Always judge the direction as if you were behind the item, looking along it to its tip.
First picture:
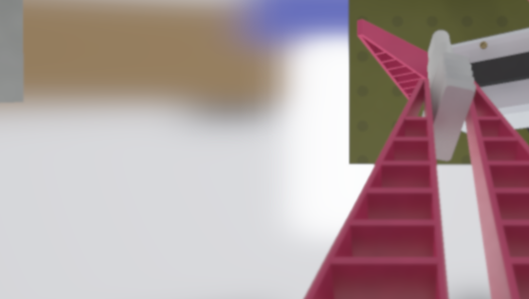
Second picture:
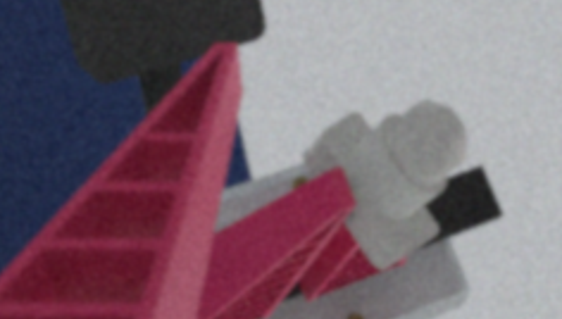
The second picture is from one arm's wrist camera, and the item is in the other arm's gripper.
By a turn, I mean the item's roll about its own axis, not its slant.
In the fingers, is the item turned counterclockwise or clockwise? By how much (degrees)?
clockwise, 13°

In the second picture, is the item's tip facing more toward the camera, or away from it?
toward
